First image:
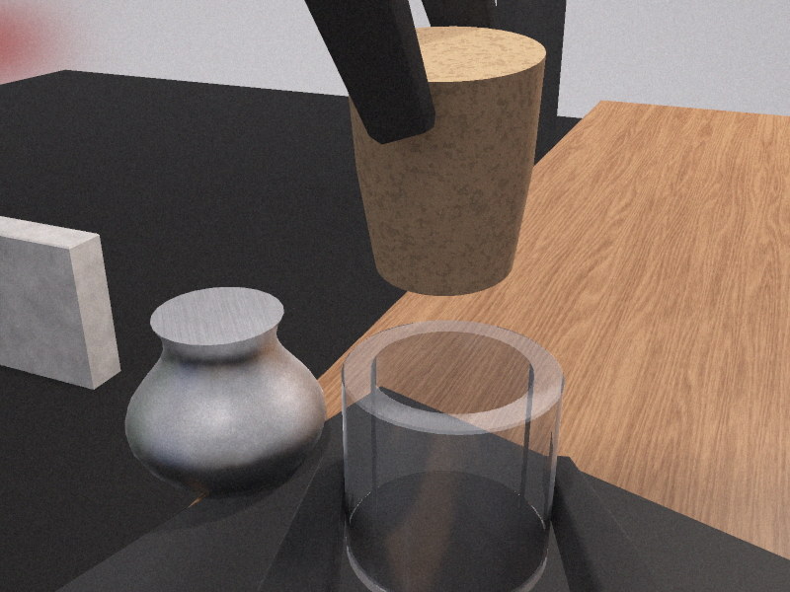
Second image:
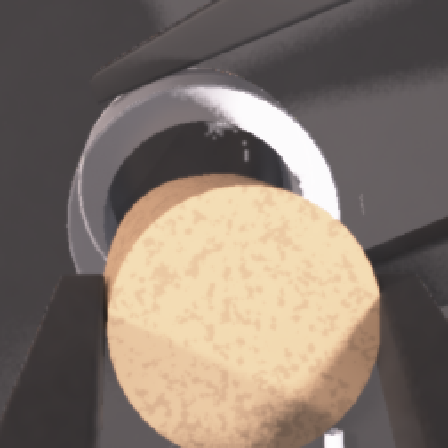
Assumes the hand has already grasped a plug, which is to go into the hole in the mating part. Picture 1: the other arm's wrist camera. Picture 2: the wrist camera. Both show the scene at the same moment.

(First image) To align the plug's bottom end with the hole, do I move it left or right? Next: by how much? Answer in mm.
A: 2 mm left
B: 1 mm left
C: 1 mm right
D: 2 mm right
D

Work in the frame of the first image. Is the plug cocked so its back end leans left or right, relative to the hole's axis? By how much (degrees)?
1 degree left

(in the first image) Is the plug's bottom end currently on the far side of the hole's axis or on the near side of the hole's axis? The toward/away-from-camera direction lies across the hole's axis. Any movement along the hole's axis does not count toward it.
Far side

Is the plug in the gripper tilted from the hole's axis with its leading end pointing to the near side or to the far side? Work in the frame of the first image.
Far side

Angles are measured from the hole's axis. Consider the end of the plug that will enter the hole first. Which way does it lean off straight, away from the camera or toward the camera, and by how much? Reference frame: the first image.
Away from the camera, 6°
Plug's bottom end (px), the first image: [444, 260]
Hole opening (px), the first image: [452, 369]
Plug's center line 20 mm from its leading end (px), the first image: [444, 141]
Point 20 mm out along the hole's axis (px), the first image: [455, 257]
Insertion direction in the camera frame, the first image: [0.00, 0.90, 0.43]
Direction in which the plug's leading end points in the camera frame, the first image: [0.03, 0.85, 0.52]
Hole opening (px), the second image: [204, 221]
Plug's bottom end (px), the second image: [198, 265]
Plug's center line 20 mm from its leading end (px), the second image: [224, 297]
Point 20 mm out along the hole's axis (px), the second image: [210, 248]
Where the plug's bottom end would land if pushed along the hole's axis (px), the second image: [193, 239]
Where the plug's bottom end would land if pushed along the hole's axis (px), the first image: [441, 362]

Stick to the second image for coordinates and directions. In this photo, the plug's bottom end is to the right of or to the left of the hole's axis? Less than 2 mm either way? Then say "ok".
ok
